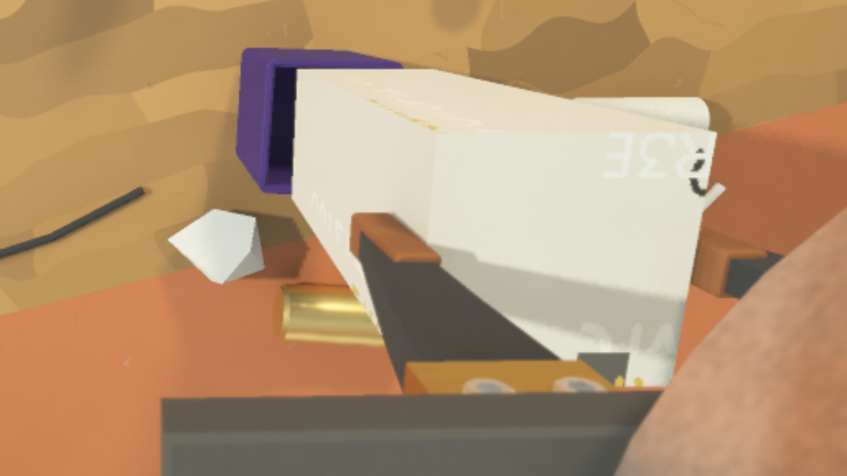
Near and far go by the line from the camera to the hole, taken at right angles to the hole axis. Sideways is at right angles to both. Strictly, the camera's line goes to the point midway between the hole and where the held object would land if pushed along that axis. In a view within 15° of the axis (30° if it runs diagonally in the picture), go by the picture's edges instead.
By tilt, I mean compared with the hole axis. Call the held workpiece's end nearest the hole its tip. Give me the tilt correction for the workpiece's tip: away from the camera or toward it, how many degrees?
Toward the camera, 3°
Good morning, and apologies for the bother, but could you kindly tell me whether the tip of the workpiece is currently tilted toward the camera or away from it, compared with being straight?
Away
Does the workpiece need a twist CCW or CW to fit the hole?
It needs a 2° twist CW.
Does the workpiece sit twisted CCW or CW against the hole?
It sits twisted 2° CCW.
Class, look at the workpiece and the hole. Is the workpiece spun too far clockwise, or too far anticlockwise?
anticlockwise
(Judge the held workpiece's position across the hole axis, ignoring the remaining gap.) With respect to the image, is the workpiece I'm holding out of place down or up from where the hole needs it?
up
